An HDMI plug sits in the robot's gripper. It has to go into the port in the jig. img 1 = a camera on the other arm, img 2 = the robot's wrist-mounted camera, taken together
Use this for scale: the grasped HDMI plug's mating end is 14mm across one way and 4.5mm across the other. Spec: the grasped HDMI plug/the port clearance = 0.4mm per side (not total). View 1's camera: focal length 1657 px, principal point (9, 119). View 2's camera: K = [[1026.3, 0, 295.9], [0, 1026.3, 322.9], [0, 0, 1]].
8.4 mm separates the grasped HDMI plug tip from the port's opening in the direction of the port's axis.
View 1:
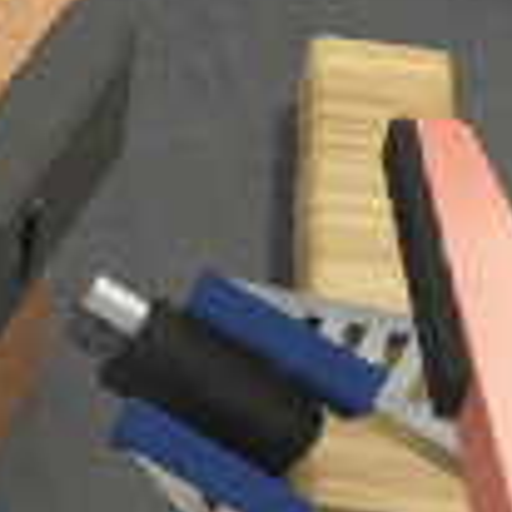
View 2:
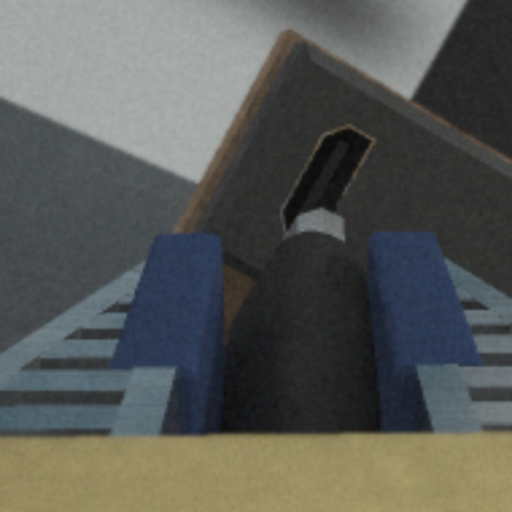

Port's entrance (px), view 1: (26, 246)
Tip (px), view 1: (74, 306)
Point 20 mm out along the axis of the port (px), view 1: (154, 299)
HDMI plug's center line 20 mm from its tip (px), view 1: (190, 378)
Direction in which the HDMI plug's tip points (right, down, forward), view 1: [-0.85, -0.53, -0.02]
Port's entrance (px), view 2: (322, 184)
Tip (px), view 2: (294, 257)
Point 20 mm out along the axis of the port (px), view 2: (351, 209)
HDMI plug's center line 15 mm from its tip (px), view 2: (295, 335)
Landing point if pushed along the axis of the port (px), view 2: (286, 243)
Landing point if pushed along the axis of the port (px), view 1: (22, 285)
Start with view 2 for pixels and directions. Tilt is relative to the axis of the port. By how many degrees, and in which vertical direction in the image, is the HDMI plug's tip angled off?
20° up
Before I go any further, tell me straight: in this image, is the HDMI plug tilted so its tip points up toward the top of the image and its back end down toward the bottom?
Yes
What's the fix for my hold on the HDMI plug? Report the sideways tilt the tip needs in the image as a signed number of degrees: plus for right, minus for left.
-6°
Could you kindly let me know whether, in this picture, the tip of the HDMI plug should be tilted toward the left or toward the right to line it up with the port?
The tip should be tilted toward the left.
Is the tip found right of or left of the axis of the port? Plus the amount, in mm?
Left, 4.3 mm
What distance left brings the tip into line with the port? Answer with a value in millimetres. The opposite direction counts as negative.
-4.3
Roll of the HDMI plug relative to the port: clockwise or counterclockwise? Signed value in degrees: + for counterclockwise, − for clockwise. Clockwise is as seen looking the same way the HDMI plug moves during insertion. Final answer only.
3
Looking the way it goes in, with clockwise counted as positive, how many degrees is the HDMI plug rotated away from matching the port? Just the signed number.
-3
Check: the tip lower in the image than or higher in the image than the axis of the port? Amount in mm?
Lower, 7.0 mm
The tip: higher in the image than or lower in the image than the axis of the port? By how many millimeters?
Lower, 7.0 mm
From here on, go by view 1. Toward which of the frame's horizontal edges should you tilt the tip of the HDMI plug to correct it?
Toward the bottom edge
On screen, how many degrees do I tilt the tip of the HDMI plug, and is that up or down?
9°, down
